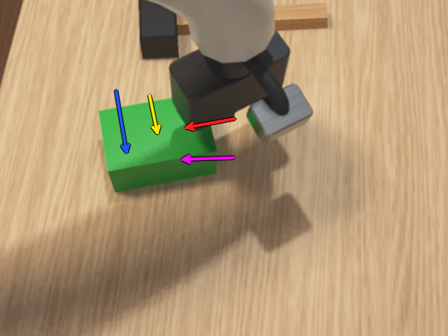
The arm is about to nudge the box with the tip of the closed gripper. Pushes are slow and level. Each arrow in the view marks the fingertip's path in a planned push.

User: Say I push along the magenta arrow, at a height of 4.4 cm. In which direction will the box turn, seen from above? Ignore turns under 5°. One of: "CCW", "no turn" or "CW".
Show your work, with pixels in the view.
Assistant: The push goes from (233, 157) to (182, 159).
In the view, it goes mostly left.
The center of mass is at (158, 142). Projected to the push's height, it's at (157, 136).
The push's line passes below the center of mass.
Pushing left, below the center of mass, turns it clockwise.
Answer: CW
